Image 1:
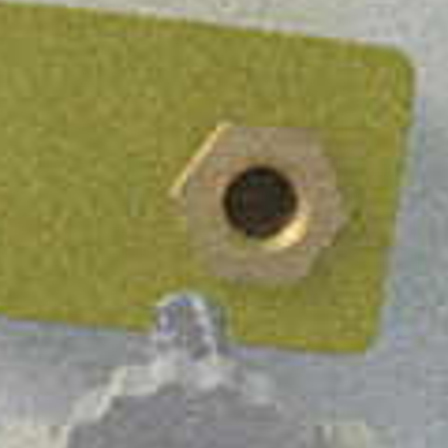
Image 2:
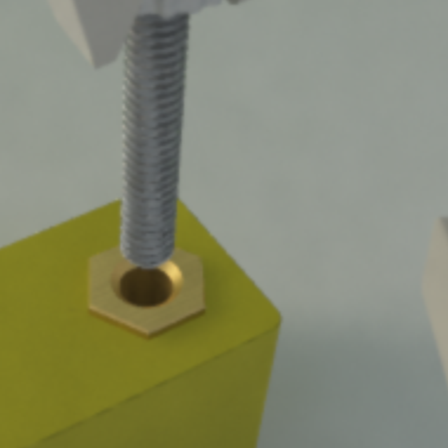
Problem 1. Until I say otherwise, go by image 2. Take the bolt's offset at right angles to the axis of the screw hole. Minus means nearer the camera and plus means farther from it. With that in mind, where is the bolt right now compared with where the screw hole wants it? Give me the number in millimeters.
-13 mm
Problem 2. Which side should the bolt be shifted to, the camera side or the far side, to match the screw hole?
The far side, 13 mm.
